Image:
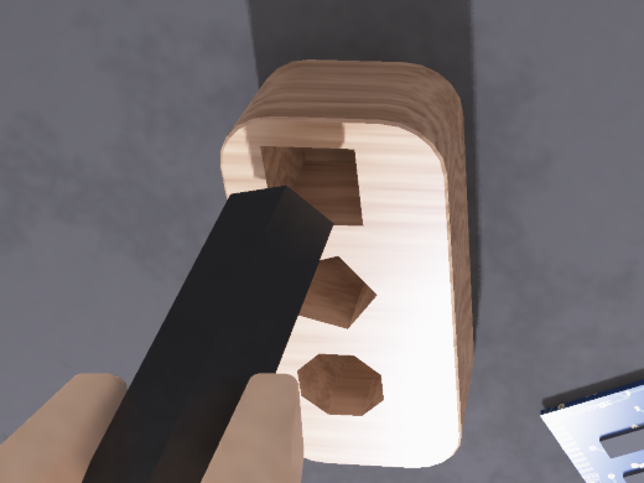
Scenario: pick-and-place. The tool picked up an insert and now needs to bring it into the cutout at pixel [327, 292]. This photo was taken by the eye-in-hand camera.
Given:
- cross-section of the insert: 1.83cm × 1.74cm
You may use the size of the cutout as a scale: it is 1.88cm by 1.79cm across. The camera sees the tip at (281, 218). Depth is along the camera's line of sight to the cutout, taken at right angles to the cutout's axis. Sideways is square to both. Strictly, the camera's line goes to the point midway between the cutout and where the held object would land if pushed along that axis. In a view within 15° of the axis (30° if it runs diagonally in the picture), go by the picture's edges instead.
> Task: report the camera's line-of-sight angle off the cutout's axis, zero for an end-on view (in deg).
46°
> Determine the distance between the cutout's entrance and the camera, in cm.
18.0 cm
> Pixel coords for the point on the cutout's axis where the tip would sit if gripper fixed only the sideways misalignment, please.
(315, 324)
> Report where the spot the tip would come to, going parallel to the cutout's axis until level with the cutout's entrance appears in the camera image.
(295, 190)
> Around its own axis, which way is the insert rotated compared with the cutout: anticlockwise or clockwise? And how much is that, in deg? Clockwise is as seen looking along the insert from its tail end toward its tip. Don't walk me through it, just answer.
0°
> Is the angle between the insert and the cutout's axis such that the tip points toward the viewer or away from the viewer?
Toward
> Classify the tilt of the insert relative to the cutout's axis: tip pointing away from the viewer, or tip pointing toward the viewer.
Toward
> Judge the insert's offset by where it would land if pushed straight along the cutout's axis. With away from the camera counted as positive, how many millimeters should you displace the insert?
20.7 mm
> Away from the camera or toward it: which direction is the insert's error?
Toward the camera.
